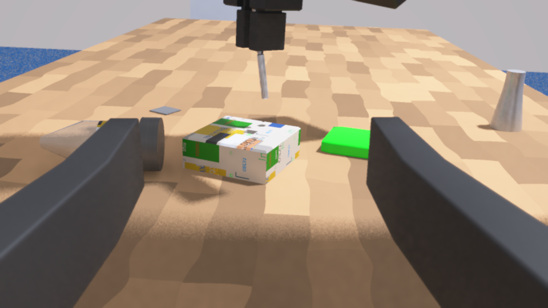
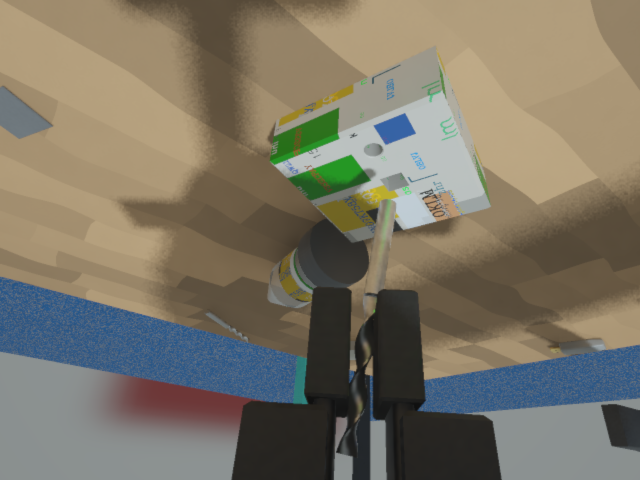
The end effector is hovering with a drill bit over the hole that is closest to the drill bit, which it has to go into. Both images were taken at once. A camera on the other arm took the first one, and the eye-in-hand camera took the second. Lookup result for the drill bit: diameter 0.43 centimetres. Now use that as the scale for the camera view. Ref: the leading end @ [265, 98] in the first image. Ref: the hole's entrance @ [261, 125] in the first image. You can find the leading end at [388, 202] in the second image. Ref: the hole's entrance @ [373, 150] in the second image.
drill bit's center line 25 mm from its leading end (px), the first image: [260, 55]
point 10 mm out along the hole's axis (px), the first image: [261, 109]
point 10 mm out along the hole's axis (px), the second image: [373, 178]
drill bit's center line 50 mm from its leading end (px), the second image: [353, 412]
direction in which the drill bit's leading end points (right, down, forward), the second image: [0.21, -0.87, 0.45]
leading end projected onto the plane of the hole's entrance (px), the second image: [386, 152]
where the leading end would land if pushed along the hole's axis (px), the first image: [264, 126]

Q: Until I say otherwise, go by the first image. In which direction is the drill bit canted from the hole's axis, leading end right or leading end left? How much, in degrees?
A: right, 8 deg

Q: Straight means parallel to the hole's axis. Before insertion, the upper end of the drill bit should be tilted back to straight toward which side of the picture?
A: Right

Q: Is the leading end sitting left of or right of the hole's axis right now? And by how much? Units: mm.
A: right, 1.9 mm

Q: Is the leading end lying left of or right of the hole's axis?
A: right

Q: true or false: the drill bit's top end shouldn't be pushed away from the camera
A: true

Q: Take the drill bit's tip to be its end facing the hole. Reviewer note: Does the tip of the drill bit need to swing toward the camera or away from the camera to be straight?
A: The tip needs to swing 5° away from the camera.

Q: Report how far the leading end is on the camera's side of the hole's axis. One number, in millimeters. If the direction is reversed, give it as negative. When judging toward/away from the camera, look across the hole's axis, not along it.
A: +3.2

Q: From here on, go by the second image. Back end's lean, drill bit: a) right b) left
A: b

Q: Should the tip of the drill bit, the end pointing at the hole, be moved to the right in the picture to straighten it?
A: No
